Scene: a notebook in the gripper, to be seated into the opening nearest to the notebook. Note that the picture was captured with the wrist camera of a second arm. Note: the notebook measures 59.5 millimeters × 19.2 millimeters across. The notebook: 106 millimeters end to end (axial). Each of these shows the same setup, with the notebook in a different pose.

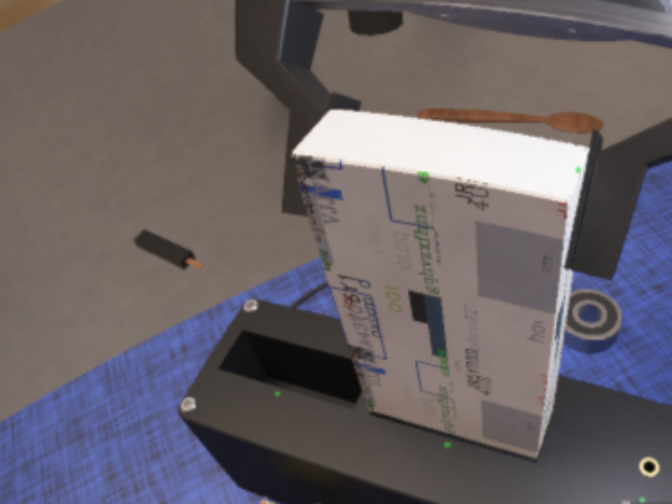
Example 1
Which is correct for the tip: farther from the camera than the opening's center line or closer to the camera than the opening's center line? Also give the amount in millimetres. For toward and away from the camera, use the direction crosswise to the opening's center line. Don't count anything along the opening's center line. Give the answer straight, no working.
0 mm
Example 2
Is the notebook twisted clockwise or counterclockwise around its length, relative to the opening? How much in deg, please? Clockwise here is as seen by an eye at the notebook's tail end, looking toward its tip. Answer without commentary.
0°

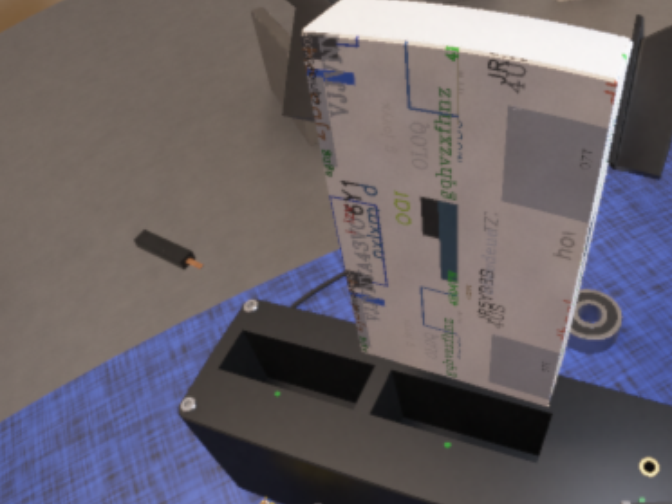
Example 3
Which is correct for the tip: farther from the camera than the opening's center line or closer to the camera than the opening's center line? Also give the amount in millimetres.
Farther, 5 mm
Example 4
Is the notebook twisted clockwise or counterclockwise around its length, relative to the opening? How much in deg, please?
0°

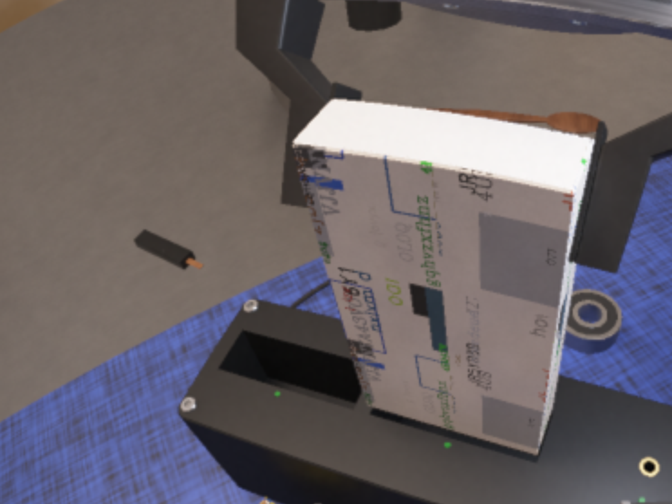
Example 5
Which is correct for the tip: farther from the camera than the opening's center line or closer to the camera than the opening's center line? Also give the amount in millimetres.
0 mm
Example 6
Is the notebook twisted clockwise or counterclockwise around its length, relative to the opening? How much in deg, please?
0°

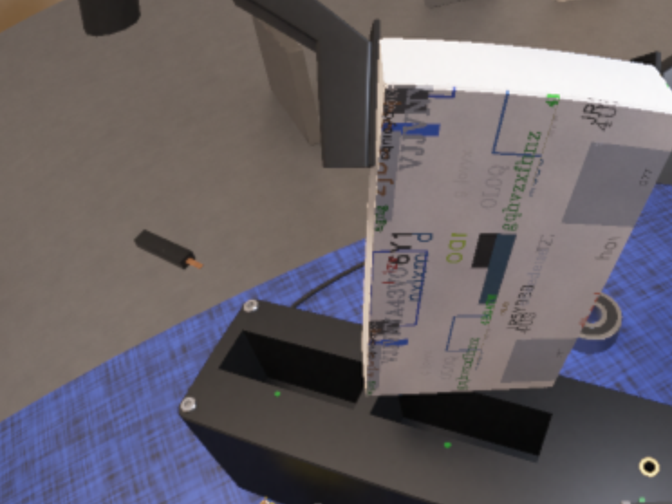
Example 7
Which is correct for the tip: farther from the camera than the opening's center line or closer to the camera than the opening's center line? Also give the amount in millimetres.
Farther, 6 mm
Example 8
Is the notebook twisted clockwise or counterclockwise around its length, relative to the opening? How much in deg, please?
Counterclockwise, 28°

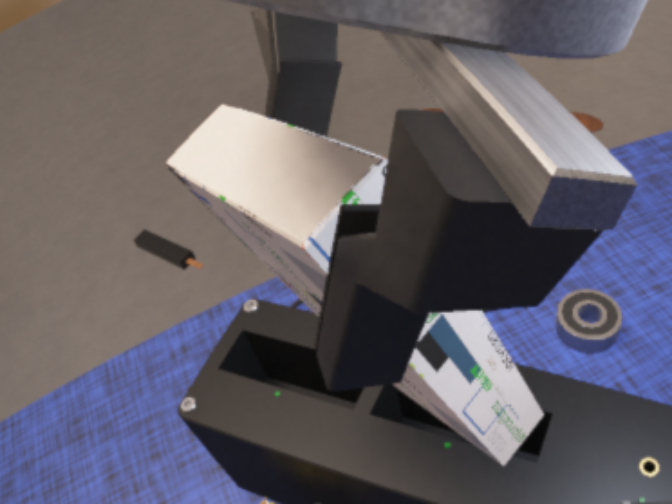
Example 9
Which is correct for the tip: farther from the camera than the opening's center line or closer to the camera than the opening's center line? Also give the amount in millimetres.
Closer, 2 mm
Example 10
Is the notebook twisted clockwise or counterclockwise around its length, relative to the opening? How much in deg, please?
Clockwise, 23°

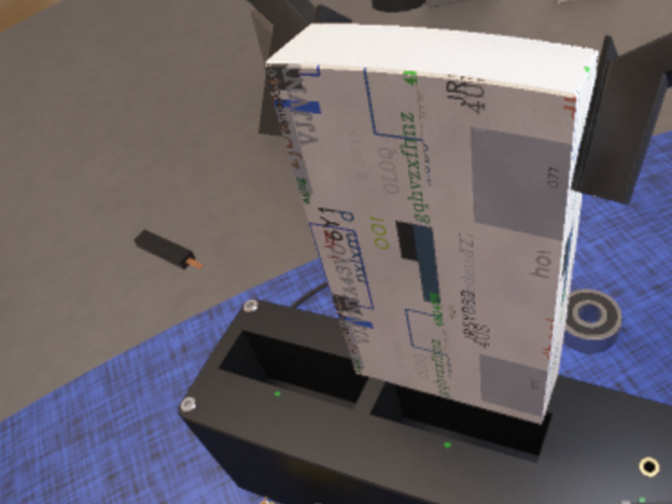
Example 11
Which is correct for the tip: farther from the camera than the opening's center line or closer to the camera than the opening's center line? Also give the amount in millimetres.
0 mm
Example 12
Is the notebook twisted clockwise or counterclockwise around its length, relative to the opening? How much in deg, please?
0°

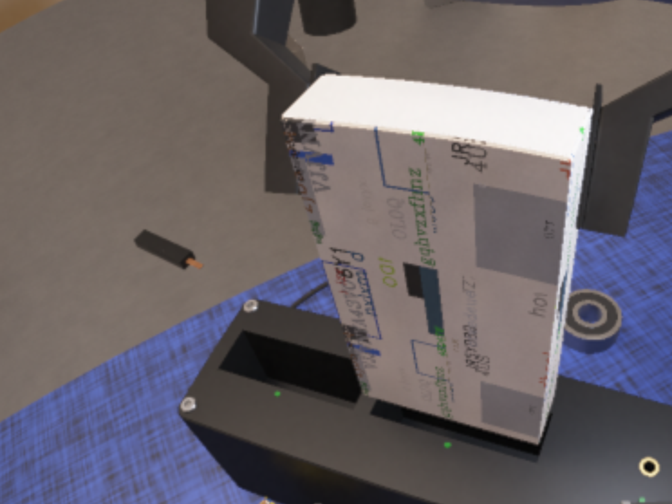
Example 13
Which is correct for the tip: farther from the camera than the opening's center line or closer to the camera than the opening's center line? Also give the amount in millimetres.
0 mm
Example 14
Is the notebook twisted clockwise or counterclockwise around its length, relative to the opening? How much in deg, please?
0°
